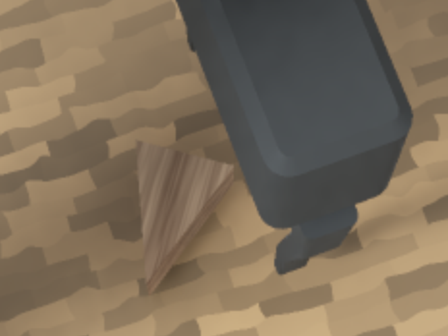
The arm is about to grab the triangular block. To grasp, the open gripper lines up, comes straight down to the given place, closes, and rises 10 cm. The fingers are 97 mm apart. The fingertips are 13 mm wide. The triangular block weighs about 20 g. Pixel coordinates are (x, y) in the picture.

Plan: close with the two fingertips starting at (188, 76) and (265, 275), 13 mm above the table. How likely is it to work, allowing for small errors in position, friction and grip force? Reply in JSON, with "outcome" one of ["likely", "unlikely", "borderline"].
{"outcome": "borderline"}
